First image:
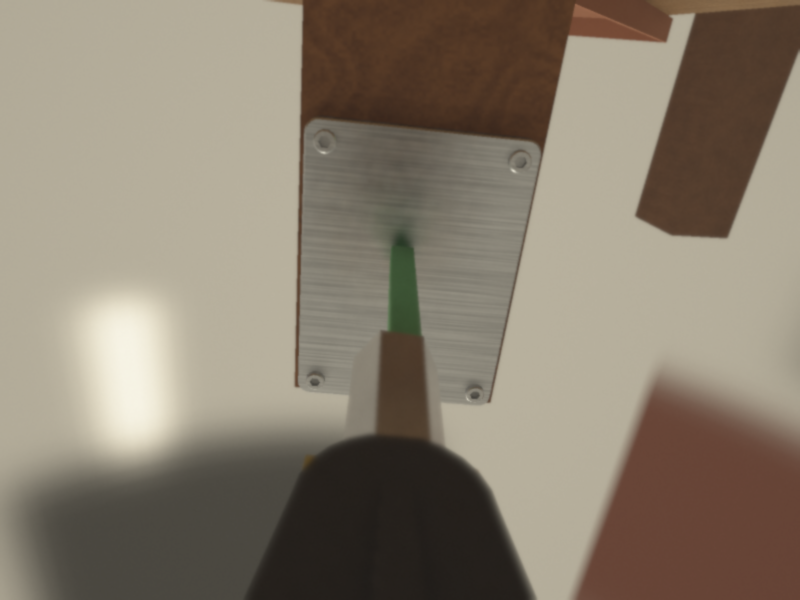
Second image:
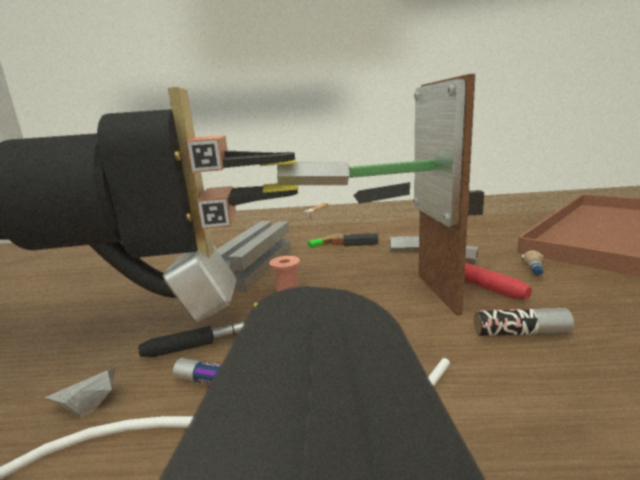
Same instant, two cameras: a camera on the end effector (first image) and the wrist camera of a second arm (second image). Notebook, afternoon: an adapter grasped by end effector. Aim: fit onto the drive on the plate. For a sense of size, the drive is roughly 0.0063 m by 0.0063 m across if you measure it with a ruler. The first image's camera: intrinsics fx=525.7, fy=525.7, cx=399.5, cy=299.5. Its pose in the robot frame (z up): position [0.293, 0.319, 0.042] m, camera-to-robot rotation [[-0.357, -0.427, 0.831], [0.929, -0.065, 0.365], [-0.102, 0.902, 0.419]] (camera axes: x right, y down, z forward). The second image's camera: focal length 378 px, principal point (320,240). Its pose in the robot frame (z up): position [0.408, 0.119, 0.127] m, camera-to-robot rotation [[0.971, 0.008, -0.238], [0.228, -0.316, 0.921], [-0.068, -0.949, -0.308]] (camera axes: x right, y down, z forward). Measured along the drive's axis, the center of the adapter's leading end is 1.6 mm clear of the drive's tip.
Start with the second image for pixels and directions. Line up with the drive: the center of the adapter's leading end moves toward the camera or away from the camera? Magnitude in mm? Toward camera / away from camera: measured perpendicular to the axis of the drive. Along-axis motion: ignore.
1.6 mm away
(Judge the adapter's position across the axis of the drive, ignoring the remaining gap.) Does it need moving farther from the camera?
Yes.
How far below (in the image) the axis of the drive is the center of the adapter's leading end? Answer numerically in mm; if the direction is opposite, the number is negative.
+0.5
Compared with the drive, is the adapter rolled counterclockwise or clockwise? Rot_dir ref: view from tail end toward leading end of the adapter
clockwise
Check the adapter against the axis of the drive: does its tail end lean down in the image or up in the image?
up
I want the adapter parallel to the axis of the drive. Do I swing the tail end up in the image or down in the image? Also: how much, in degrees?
4.8° down
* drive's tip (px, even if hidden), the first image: (404,359)
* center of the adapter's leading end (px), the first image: (395,362)
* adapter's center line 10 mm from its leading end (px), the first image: (395,398)
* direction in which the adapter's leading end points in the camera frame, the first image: [0.00, -0.50, 0.87]
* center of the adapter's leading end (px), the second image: (347,173)
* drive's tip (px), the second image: (349,172)
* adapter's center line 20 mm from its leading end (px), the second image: (315,173)
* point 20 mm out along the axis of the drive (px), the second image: (317,175)
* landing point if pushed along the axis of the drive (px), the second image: (349,173)
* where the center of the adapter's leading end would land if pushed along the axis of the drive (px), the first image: (395,357)
